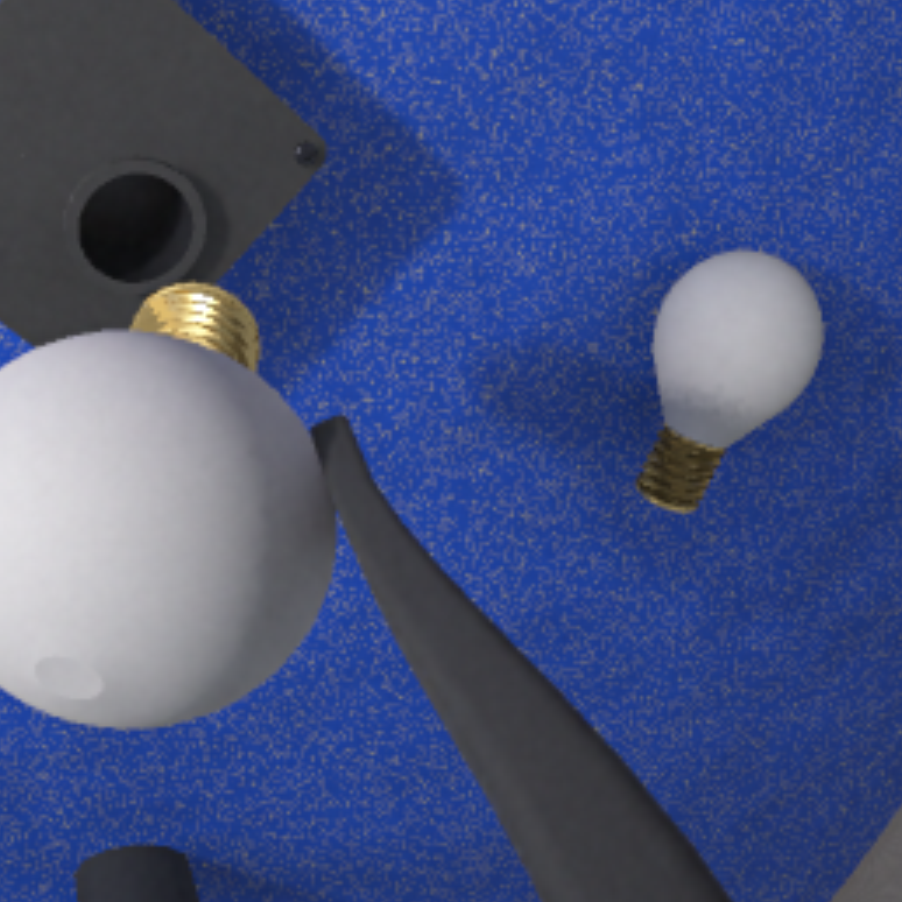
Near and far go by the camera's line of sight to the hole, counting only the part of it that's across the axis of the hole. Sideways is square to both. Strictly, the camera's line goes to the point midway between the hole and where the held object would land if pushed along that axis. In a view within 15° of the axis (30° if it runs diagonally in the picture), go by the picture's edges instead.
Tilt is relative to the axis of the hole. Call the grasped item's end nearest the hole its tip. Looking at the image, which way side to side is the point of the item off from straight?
Right

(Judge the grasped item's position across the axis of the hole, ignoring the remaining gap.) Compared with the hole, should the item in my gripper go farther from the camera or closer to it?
It should go closer to the camera.

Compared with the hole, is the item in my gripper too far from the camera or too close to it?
It's too far from the camera.

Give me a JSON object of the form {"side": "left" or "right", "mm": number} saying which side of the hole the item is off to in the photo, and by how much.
{"side": "right", "mm": 2.2}

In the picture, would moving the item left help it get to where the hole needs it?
Yes

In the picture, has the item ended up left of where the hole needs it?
No
